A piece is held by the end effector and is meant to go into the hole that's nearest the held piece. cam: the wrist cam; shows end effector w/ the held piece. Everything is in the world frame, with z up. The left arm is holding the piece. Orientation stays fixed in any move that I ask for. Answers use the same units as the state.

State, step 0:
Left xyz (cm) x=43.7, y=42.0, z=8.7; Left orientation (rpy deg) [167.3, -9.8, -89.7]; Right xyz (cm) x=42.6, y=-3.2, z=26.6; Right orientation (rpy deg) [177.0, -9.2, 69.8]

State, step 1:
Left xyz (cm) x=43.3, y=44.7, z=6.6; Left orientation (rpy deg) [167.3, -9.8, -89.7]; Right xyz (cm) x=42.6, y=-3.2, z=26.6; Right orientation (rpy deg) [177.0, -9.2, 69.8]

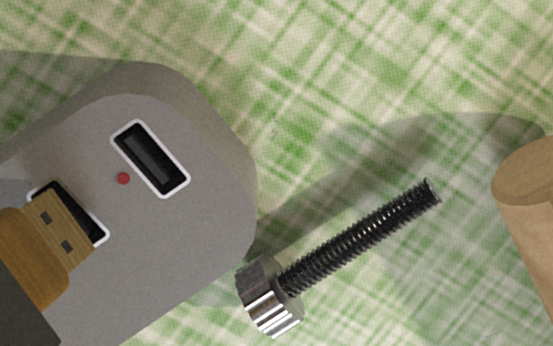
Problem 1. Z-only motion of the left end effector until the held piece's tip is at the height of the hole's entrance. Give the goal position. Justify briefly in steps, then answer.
Now at x=43.3, y=44.7, z=6.6
Move by x=0.0, y=0.0, z=-0.3
x: 43.3 + 0.0 = 43.3
y: 44.7 + 0.0 = 44.7
z: 6.6 - 0.3 = 6.3
=> x=43.3, y=44.7, z=6.3
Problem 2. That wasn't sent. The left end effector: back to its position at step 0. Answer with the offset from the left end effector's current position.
x=0.4, y=-2.7, z=2.1
